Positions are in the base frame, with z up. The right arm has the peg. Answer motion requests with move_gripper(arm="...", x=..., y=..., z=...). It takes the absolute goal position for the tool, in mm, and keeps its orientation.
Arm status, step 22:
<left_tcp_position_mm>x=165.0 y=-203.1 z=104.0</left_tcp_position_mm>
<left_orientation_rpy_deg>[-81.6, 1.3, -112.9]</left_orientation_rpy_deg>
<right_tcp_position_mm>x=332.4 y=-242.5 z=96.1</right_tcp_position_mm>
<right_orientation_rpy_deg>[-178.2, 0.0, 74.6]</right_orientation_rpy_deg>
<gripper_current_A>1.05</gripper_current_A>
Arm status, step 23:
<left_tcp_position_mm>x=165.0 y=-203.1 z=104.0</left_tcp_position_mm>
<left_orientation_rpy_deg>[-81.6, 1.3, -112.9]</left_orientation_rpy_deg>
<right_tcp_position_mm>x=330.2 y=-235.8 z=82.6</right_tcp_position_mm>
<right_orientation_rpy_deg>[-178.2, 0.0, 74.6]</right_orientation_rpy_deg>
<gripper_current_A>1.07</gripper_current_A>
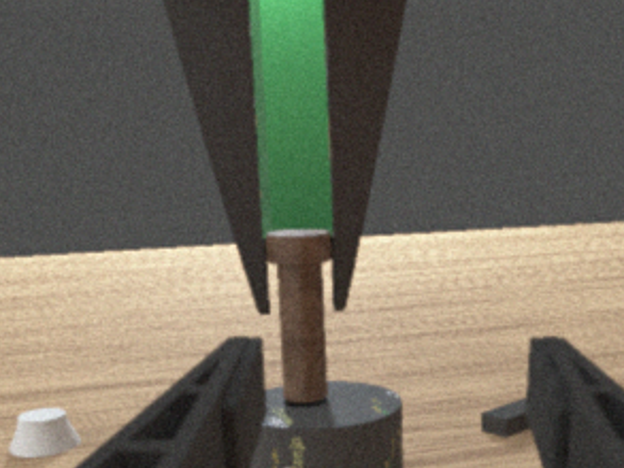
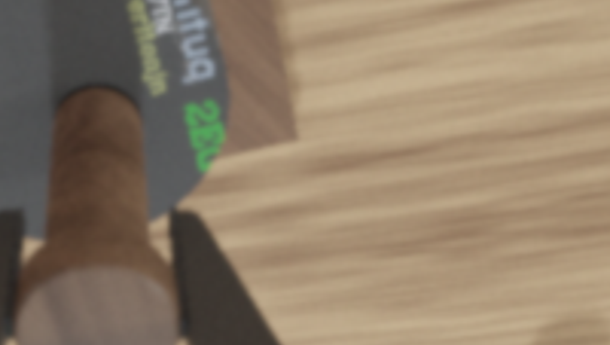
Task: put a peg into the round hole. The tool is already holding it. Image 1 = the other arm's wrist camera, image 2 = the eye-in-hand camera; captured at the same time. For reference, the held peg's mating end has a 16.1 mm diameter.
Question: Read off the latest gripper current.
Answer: 1.07 A
